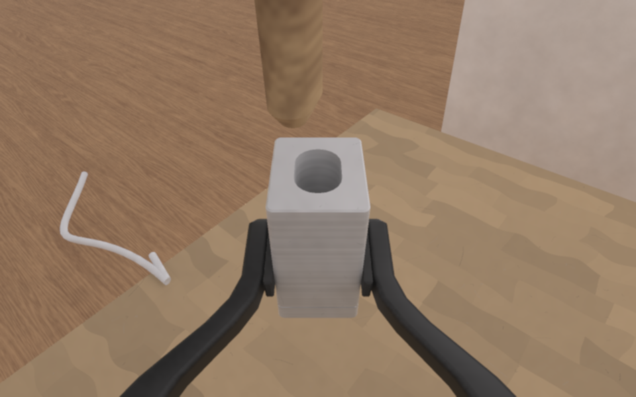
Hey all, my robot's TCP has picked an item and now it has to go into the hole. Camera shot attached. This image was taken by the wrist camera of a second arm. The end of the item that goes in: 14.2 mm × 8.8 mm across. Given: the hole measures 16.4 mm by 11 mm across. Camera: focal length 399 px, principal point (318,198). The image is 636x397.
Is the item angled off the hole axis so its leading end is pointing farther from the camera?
yes
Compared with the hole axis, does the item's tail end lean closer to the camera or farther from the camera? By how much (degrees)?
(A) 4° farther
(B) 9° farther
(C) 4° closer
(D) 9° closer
C
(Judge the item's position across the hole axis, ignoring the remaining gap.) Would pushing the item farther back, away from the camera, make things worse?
No
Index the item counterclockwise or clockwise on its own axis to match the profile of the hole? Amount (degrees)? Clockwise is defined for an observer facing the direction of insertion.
counterclockwise, 20°
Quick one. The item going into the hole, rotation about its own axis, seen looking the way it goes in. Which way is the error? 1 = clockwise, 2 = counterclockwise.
1
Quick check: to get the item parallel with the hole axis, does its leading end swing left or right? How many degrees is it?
left, 1°
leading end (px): (296,115)
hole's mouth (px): (318,169)
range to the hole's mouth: 9.3 cm
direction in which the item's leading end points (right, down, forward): [0.01, 0.69, 0.73]
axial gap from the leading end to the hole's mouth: 15 mm
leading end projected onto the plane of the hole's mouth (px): (298,174)
